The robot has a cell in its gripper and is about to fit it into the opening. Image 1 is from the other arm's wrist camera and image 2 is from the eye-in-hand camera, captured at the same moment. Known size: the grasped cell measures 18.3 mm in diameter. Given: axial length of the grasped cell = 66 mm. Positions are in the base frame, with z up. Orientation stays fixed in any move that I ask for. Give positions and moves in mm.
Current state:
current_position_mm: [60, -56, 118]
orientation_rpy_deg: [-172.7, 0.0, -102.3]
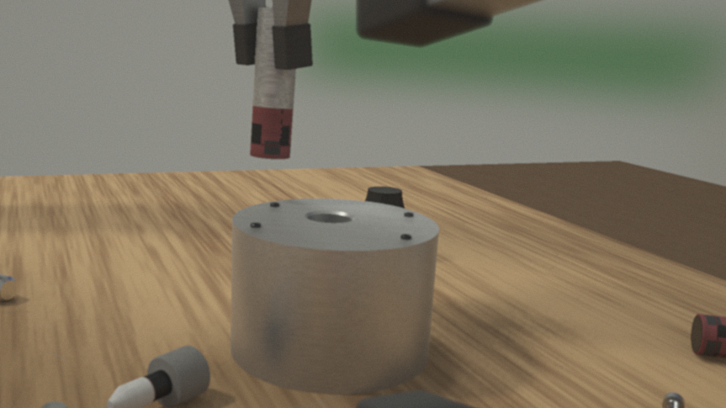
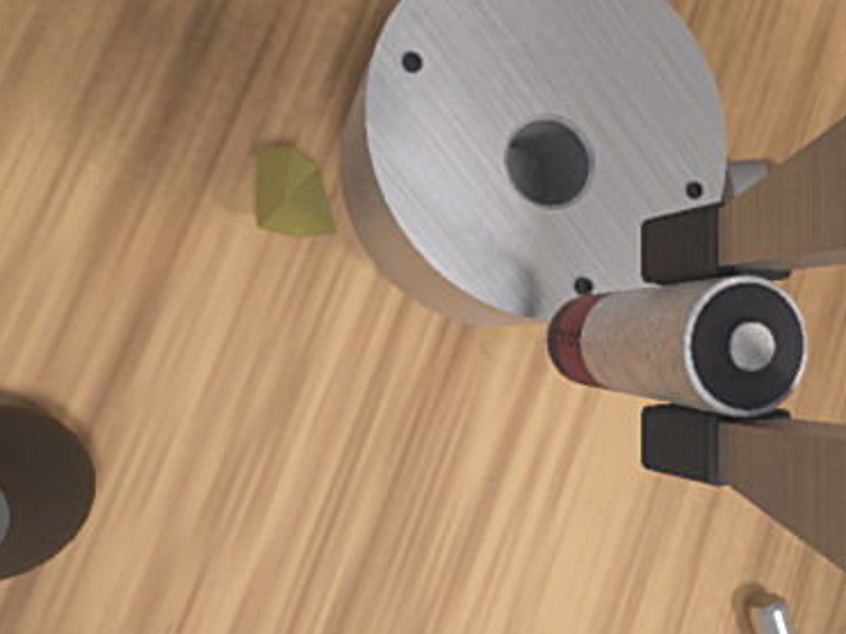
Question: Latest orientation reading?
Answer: [-172.7, 0.0, -102.3]
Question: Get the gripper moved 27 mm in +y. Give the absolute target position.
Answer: [60, -29, 118]
